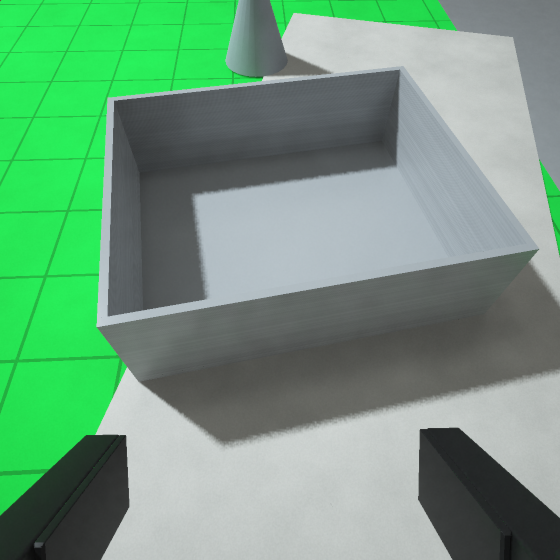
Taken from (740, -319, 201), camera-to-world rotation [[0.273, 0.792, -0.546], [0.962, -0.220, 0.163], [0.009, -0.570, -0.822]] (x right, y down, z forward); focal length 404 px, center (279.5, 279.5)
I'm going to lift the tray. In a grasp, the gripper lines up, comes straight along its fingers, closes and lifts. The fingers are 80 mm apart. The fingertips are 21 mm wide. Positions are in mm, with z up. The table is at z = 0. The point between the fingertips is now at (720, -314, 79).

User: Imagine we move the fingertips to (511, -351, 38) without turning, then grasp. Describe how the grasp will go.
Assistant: It's held firmly, and lifts cleanly.
